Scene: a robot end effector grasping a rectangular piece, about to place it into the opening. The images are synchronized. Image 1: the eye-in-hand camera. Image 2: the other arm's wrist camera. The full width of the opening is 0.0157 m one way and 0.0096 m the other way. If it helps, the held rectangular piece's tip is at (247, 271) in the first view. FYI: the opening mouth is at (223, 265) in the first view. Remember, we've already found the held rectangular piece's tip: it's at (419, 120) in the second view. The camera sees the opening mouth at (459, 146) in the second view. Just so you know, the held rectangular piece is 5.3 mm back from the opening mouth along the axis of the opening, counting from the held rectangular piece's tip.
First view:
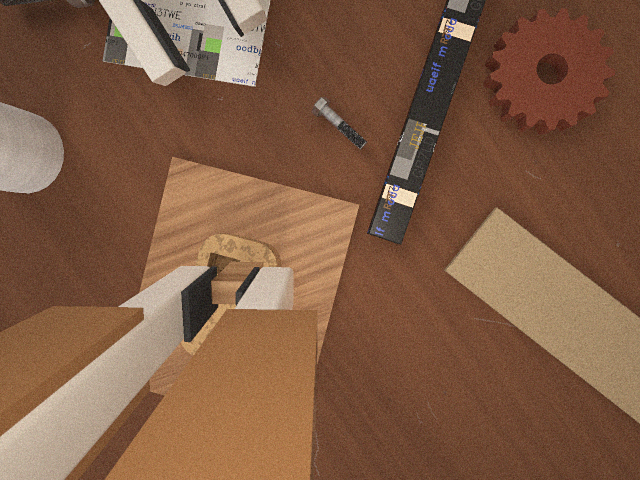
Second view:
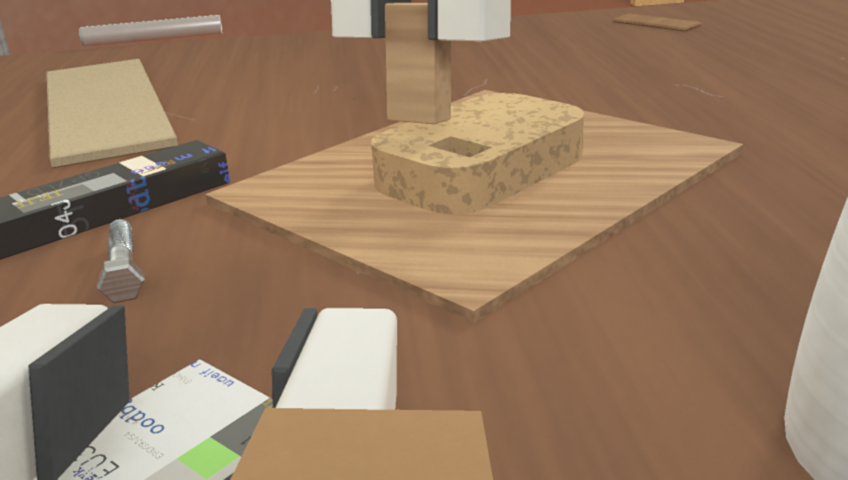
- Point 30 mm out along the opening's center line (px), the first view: (199, 272)
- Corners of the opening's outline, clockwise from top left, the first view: (210, 252), (240, 260), (235, 278), (205, 270)
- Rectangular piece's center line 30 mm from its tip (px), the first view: (231, 291)
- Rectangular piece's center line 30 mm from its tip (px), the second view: (418, 10)
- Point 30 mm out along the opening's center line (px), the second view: (456, 38)
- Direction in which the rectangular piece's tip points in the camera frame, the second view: [0.01, 0.95, 0.30]
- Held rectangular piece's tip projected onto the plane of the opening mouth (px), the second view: (420, 137)
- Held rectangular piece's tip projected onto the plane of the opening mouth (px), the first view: (250, 269)
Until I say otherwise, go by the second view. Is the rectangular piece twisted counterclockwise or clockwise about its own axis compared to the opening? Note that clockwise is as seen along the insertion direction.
Counterclockwise
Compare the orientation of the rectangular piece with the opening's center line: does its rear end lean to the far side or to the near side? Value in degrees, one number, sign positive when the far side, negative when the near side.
+9
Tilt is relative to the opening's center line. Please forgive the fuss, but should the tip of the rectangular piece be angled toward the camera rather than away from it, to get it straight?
No
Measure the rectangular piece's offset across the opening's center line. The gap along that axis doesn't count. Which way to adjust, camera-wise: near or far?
Near.
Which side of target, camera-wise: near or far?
Far.
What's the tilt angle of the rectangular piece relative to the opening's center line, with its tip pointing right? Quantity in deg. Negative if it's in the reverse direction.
-2
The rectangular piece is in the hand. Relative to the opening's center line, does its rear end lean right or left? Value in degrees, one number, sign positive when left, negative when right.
-2
